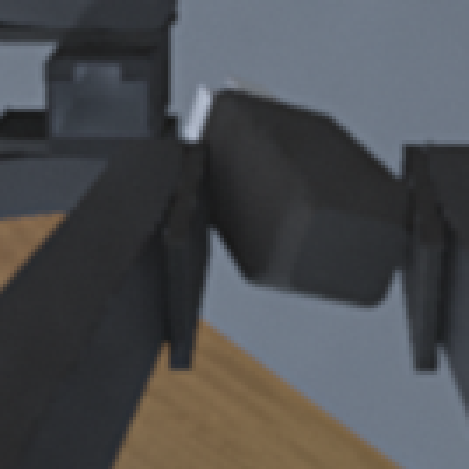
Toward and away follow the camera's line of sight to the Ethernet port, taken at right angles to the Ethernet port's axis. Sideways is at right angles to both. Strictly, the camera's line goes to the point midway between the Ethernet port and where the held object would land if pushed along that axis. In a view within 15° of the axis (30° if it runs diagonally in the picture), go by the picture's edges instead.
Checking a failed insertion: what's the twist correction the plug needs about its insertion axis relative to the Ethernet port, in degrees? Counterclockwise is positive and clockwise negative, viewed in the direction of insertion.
19°
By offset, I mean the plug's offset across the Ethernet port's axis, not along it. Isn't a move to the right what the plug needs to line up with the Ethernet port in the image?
No
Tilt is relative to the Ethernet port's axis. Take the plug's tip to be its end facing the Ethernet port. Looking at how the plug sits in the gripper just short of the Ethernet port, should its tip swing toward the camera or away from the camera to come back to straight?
Its tip should swing 8° toward the camera.
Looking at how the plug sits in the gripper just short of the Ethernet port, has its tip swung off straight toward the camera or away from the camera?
Its tip has swung 8° away from the camera.
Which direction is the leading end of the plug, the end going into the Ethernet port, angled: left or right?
left
